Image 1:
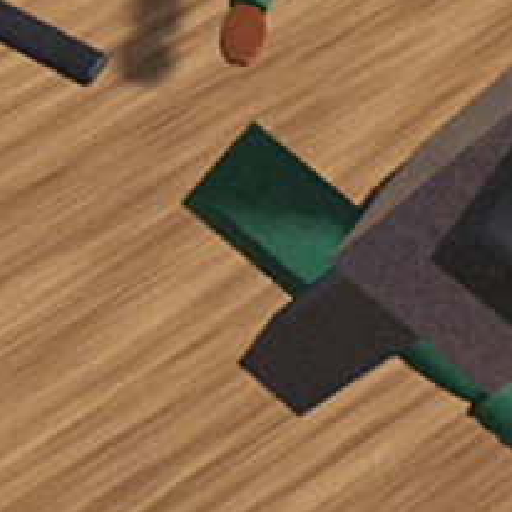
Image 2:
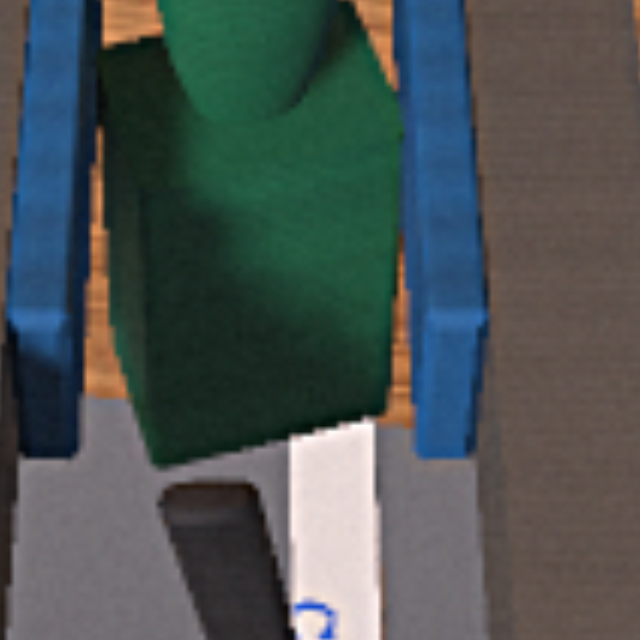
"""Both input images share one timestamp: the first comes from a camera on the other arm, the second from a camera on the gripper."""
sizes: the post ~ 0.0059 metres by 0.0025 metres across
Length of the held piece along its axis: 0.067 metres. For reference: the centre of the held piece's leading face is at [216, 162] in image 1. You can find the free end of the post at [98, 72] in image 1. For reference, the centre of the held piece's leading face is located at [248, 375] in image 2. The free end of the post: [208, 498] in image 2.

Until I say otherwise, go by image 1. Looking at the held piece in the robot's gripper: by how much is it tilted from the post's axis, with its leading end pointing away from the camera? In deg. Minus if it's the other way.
-9

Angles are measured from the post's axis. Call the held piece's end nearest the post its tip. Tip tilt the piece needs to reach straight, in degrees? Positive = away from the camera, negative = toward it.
+9°

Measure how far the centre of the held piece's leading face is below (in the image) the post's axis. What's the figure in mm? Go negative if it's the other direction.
3

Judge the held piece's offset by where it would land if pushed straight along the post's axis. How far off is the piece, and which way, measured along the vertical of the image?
3 mm toward the bottom

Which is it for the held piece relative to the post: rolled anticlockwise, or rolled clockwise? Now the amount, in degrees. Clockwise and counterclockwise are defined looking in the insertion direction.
16° anticlockwise

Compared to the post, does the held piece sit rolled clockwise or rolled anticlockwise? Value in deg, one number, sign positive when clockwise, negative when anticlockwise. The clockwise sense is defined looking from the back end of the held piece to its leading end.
-16

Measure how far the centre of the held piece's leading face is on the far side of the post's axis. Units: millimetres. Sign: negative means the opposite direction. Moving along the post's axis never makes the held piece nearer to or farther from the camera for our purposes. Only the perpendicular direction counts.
-2

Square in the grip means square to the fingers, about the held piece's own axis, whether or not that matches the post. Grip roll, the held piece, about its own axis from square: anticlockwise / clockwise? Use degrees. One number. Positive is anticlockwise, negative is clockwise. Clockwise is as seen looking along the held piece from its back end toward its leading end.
16

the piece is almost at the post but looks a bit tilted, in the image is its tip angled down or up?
its tip is angled up.

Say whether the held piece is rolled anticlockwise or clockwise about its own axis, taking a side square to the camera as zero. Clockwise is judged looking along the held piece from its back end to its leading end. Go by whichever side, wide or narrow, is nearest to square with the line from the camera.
Clockwise
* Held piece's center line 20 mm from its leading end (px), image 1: [342, 267]
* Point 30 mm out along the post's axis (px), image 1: [307, 181]
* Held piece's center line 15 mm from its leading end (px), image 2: [248, 183]
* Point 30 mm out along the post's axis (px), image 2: [144, 290]
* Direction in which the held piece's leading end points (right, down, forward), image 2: [0.00, 0.70, 0.72]
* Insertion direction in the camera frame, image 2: [0.09, 0.49, 0.87]
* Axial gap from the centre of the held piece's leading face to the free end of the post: 19 mm
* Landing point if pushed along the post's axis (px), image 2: [278, 499]
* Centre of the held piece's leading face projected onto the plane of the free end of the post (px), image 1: [83, 91]
